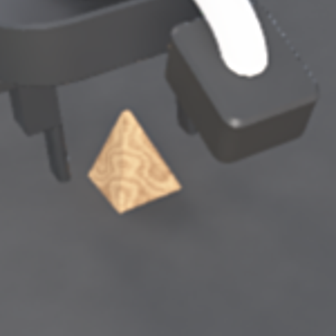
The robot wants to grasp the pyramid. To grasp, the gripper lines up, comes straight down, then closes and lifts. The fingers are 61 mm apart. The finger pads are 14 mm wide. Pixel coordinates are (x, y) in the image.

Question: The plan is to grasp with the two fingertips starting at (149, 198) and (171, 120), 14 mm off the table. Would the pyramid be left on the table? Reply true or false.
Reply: true
